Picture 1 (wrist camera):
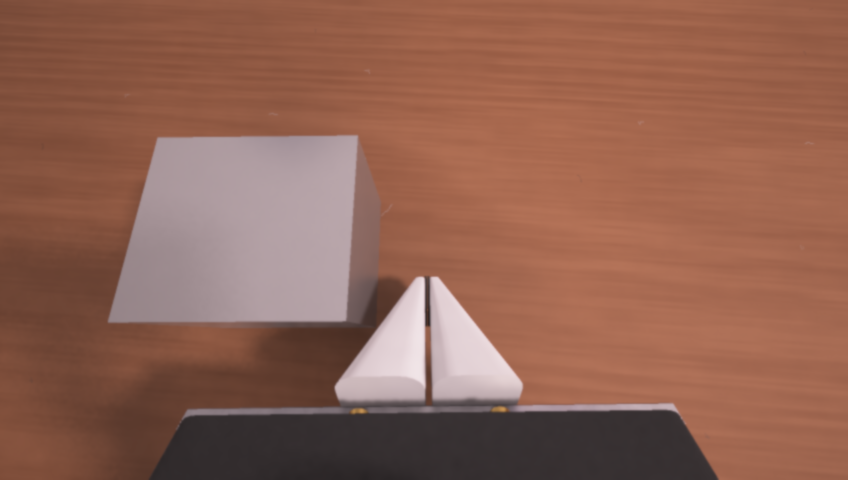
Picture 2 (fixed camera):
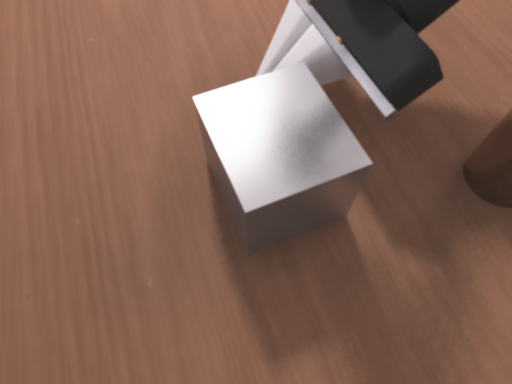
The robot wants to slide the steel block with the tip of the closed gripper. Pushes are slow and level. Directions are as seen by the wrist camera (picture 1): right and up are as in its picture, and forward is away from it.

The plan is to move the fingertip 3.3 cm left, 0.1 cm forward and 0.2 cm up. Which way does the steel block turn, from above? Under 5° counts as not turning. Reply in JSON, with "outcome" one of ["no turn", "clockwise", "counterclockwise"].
{"outcome": "clockwise"}

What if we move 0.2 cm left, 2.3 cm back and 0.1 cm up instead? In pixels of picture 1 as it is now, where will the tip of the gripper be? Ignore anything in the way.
(422, 291)
